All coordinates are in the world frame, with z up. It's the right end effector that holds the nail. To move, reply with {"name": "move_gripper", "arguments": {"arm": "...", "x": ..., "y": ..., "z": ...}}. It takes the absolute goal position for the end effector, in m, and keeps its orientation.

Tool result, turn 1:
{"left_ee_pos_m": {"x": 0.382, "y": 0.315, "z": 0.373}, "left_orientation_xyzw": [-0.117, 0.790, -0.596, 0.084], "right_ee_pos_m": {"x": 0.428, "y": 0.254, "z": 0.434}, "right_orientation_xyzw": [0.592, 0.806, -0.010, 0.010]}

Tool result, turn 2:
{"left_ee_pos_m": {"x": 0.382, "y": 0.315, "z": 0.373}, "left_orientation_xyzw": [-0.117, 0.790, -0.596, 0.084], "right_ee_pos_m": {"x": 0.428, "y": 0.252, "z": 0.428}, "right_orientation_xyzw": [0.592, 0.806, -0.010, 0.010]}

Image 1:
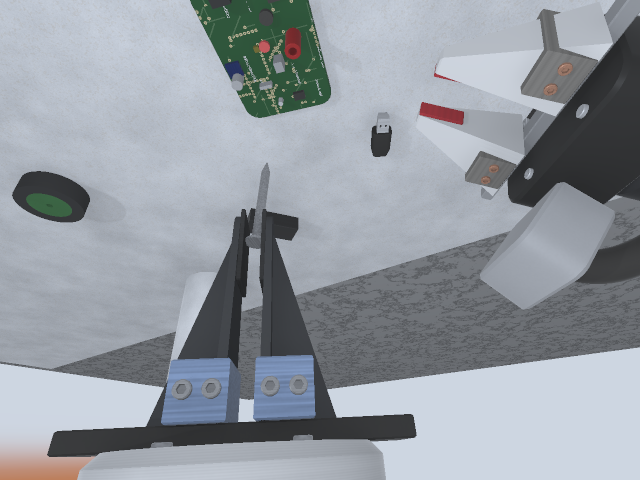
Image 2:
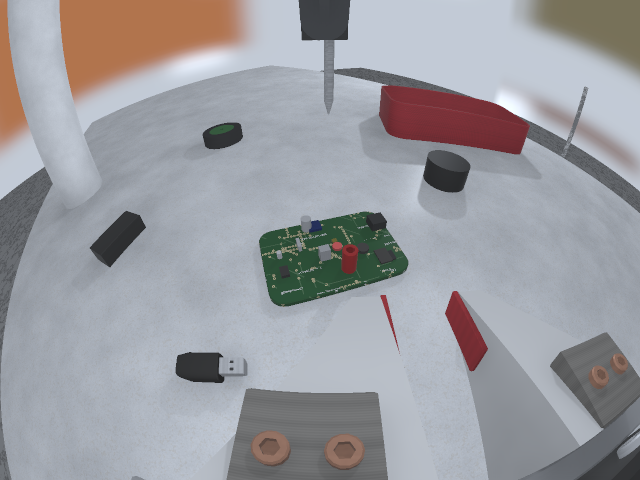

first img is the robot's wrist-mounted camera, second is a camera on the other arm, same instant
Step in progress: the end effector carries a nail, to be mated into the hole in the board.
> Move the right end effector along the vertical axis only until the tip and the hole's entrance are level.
{"name": "move_gripper", "arguments": {"arm": "right", "x": 0.428, "y": 0.252, "z": 0.359}}
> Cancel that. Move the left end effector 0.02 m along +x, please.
{"name": "move_gripper", "arguments": {"arm": "left", "x": 0.402, "y": 0.315, "z": 0.373}}
